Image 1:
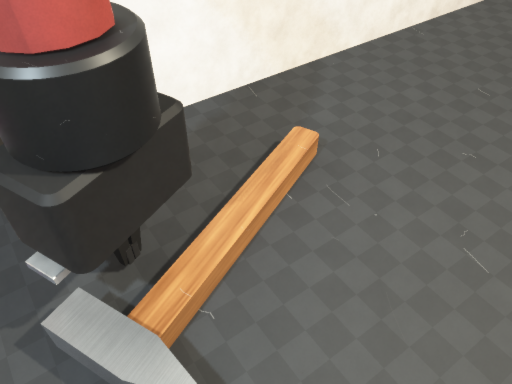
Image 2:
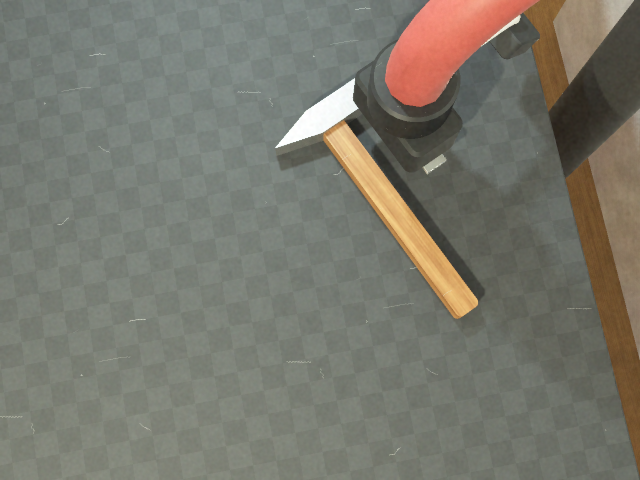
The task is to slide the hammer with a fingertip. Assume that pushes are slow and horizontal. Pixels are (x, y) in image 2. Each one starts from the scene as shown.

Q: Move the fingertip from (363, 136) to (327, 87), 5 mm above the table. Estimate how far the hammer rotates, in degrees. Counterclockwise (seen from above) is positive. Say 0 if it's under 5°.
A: 39

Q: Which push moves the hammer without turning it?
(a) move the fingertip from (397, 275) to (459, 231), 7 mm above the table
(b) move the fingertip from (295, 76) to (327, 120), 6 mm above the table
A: (b)

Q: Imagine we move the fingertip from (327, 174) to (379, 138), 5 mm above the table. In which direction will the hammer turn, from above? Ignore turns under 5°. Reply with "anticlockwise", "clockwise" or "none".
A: anticlockwise

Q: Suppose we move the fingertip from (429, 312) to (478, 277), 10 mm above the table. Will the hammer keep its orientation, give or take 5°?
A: No

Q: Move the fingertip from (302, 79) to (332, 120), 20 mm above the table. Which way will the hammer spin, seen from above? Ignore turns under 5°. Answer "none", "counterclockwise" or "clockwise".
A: none

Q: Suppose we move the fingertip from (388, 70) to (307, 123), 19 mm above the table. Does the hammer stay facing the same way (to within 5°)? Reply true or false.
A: false
